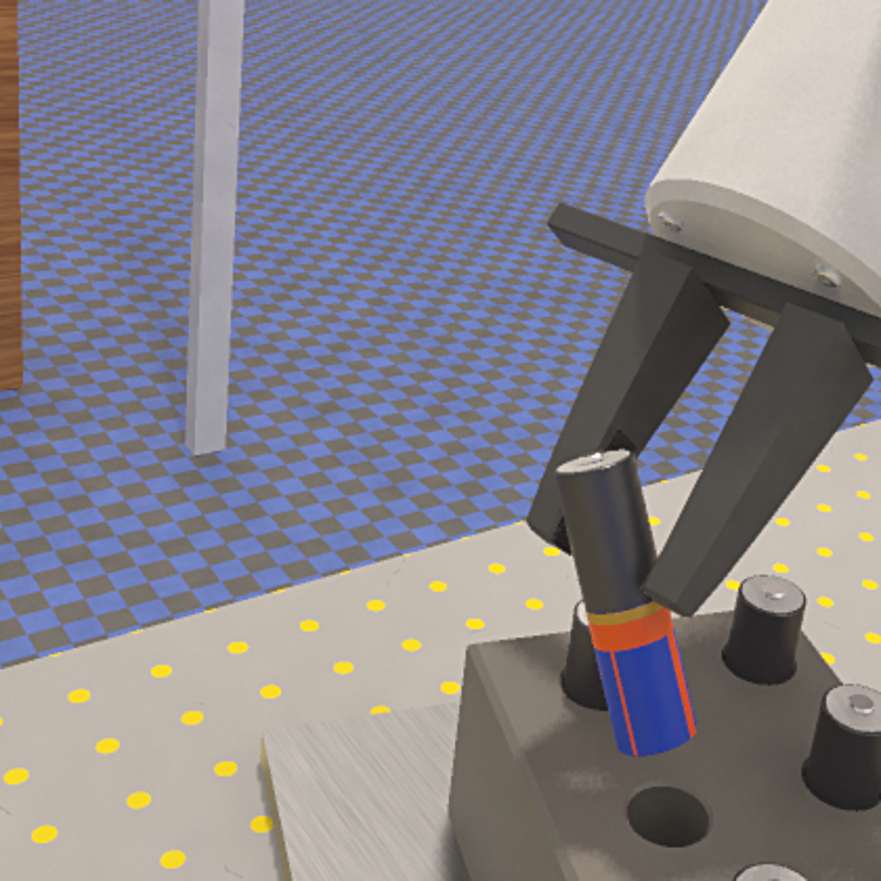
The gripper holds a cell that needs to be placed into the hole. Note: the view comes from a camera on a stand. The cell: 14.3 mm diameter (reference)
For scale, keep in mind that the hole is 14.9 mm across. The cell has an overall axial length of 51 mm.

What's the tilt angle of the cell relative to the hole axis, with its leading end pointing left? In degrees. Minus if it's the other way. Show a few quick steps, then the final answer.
Leading end at (657, 739)
50 mm back along its center line: (593, 461)
If it were straight, that would be at (702, 489)
The difference has a component of 116.4 px left
At about 5.97 px/mm, that's 116.4 / 5.97 = 19.5 mm
Its top leans asin(19.5 / 50) = 23° that way, so its leading end points right
Final answer: -23

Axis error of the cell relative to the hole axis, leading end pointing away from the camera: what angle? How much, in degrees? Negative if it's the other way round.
-16

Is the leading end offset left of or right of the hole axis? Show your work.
Leading end at (657, 739), hole at (668, 813)
Gap along the axis ≈ 15.0 mm
Pushed straight in, it lands at (645, 807)
Its miss has a component of 23.9 px left
Scale that way ≈ 5.64 px/mm
Offset = 23.9 / 5.64 = 4.2 mm
Final answer: left
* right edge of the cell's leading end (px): (697, 731)
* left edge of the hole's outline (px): (627, 804)
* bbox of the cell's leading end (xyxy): [617, 721, 697, 757]
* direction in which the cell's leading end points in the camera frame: [0.22, 0.97, 0.04]
